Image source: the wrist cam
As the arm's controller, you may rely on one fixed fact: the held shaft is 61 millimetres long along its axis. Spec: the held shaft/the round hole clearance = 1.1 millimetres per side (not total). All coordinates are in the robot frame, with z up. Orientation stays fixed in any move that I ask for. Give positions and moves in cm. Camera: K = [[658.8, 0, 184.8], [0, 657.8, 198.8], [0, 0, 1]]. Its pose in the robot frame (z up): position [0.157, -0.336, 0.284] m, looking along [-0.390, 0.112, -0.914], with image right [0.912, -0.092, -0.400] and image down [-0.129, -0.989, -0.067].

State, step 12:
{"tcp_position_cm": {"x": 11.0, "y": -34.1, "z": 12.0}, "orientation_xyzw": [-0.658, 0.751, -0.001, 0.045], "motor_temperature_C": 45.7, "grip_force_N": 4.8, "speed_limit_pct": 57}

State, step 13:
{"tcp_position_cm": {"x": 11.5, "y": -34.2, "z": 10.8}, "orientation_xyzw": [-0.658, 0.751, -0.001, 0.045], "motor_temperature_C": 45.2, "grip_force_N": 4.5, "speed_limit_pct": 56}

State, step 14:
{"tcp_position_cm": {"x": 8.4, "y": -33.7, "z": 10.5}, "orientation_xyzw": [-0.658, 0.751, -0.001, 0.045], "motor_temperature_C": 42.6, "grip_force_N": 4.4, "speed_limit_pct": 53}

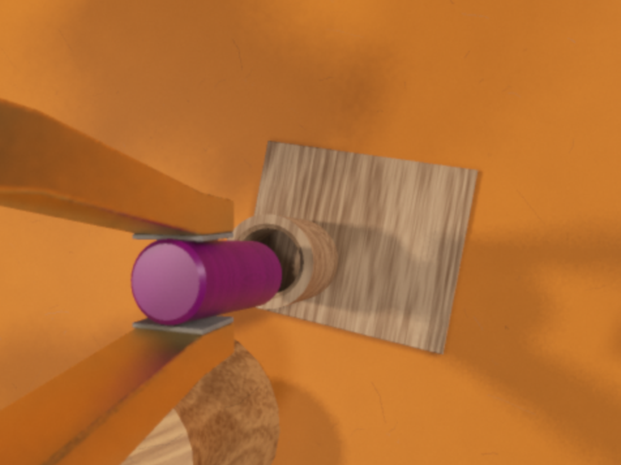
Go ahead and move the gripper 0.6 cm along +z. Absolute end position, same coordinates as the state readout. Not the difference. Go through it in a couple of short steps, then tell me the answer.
Now at {"x": 8.4, "y": -33.7, "z": 10.5}
Move by {"x": 0.0, "y": 0.0, "z": 0.6}
x: 8.4 + 0.0 = 8.4
y: -33.7 + 0.0 = -33.7
z: 10.5 + 0.6 = 11.1
Final answer: {"x": 8.4, "y": -33.7, "z": 11.1}

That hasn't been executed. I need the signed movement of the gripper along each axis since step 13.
{"x": -3.1, "y": 0.5, "z": -0.3}

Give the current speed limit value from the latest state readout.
53%

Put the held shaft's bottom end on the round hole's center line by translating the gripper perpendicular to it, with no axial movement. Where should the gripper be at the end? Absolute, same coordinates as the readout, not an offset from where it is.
{"x": 8.4, "y": -33.3, "z": 10.5}
